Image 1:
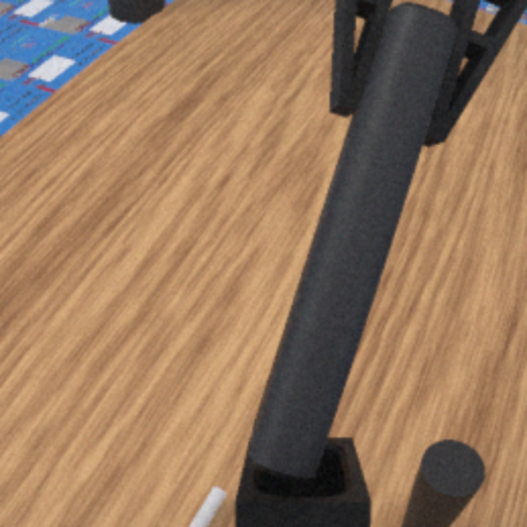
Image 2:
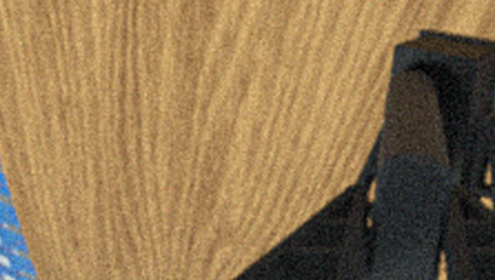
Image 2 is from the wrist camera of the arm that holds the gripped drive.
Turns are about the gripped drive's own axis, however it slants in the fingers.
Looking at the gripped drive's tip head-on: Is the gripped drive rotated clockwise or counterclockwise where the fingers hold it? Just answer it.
counterclockwise
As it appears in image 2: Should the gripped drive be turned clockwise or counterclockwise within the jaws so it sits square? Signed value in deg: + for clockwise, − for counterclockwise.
-6
